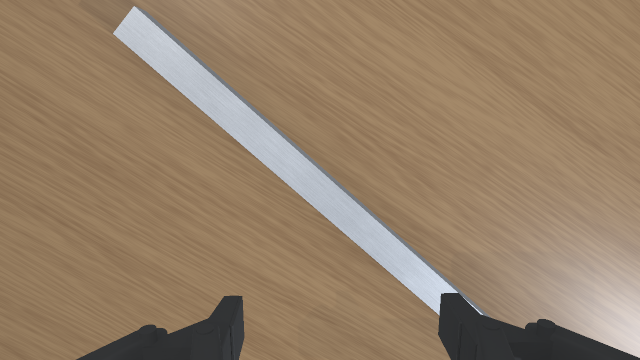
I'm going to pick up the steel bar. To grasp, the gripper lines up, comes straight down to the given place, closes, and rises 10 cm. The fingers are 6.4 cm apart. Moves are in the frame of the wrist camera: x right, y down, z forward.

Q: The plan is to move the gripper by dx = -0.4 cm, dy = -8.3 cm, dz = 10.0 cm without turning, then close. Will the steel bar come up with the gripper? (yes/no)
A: no
